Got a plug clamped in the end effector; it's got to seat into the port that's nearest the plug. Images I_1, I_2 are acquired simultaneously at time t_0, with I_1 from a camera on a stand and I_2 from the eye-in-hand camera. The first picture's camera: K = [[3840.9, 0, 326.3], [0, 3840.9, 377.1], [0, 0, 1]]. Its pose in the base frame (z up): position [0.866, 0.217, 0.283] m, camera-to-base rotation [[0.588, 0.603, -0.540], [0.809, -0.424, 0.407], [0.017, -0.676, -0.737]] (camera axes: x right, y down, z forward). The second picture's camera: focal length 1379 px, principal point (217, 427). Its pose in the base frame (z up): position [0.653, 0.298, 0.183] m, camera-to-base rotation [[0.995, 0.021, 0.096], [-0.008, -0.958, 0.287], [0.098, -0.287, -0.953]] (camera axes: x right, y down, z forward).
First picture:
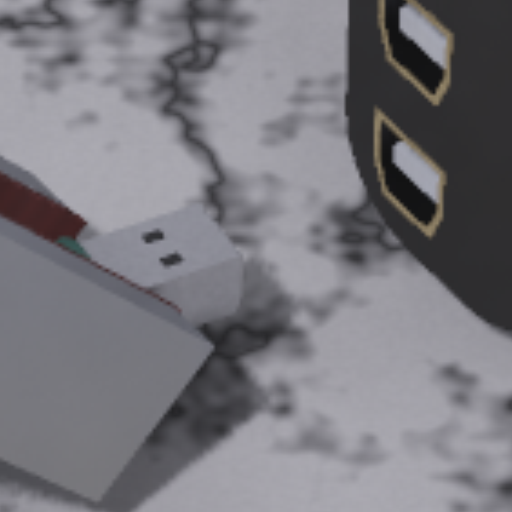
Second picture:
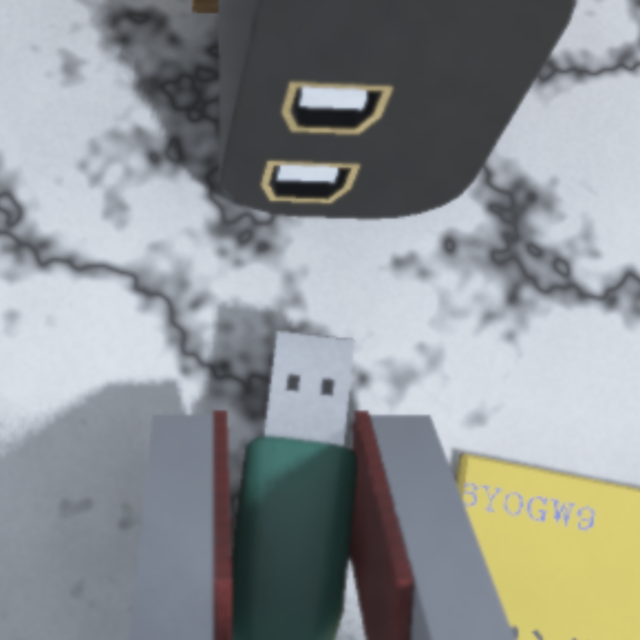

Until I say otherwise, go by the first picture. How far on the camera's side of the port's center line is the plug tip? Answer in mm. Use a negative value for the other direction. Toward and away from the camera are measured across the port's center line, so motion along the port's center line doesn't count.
0.9

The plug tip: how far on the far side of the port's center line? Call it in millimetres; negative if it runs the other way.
-0.9

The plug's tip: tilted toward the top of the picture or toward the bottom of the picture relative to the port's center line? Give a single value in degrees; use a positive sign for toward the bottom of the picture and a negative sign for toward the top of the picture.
7

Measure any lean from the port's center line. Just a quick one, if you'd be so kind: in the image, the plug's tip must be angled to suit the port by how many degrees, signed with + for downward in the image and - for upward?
-7°

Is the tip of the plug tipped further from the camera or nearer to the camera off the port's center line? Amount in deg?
4 degrees nearer

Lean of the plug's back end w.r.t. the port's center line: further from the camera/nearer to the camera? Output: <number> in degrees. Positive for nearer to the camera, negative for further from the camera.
-4

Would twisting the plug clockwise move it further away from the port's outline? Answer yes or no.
No

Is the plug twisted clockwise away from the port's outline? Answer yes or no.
No
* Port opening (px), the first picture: (408, 178)
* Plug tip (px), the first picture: (223, 260)
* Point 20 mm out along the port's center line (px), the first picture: (221, 271)
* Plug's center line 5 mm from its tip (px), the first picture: (170, 278)
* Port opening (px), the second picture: (307, 182)
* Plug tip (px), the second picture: (313, 347)
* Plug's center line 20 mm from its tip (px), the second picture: (292, 528)
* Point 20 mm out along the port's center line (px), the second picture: (312, 352)
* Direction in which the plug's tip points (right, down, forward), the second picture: [0.13, -0.94, 0.32]
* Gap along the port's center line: 19.8 mm
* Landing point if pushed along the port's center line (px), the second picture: (308, 177)
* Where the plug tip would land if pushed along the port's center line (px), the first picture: (408, 167)
